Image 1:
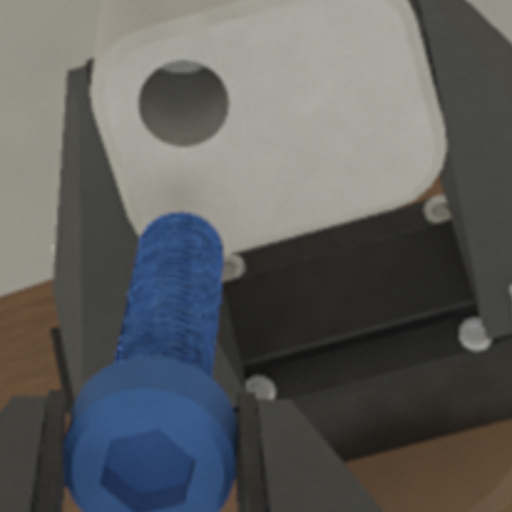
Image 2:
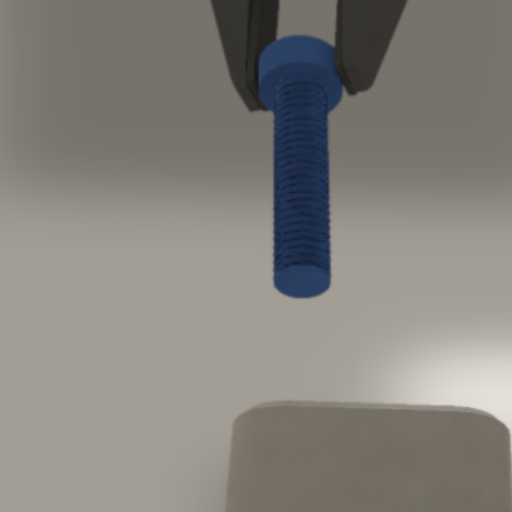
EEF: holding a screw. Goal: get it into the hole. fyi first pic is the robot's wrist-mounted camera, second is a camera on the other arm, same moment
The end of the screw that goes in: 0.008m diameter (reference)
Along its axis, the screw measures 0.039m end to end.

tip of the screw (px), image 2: (302, 284)
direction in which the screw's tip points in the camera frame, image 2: [0.03, 0.89, -0.45]
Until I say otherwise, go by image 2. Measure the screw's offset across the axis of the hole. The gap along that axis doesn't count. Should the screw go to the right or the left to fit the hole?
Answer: It should go to the right.
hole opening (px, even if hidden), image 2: (311, 453)
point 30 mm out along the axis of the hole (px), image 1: (186, 222)
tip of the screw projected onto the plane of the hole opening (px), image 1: (179, 162)
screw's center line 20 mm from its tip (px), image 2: (301, 164)
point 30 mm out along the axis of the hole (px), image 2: (322, 256)
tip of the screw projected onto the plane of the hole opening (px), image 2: (292, 435)
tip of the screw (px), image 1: (181, 250)
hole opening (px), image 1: (183, 104)
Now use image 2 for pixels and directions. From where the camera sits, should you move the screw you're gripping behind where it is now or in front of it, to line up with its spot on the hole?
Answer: Behind
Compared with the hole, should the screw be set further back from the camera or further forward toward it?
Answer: Further back
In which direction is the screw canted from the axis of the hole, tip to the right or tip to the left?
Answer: right
